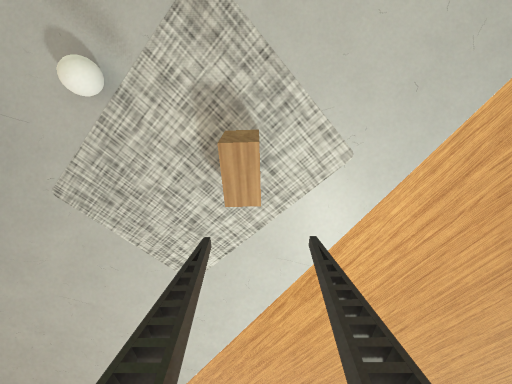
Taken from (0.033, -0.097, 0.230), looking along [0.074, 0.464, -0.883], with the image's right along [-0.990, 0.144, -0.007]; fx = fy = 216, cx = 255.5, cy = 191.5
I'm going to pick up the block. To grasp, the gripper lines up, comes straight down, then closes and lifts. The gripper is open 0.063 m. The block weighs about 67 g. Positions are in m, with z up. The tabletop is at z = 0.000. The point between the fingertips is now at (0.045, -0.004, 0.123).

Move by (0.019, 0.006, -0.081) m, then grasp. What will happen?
It's held firmly, and lifts cleanly.

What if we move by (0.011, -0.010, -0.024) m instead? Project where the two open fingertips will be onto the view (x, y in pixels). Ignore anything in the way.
(199, 210) and (286, 209)

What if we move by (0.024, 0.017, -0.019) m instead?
(191, 244) and (273, 244)
